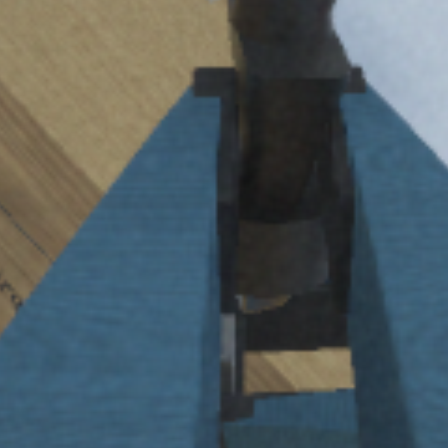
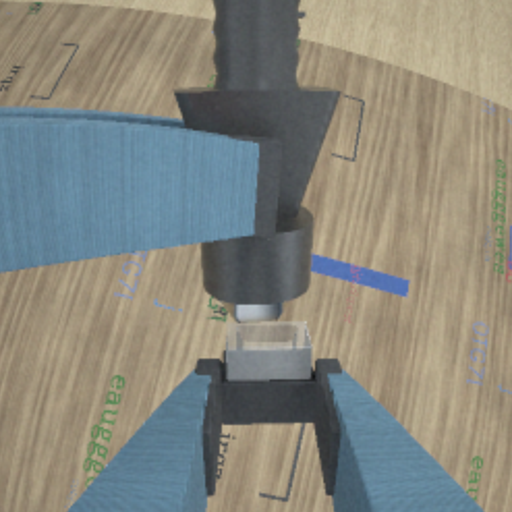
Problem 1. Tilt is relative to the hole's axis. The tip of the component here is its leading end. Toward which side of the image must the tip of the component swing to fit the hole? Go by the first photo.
Right

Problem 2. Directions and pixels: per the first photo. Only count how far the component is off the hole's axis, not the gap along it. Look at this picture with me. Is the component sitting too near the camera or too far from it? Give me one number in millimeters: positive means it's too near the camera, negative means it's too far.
+4 mm

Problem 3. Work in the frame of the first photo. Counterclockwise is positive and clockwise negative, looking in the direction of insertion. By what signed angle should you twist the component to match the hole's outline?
-8°

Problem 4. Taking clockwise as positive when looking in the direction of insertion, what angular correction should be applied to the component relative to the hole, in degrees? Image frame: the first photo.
8°

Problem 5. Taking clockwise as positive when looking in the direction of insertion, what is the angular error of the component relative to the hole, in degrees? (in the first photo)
-8°

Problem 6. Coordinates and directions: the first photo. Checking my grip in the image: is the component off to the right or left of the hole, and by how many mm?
Right, 12 mm

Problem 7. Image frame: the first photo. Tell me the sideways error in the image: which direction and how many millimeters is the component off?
Right, 12 mm
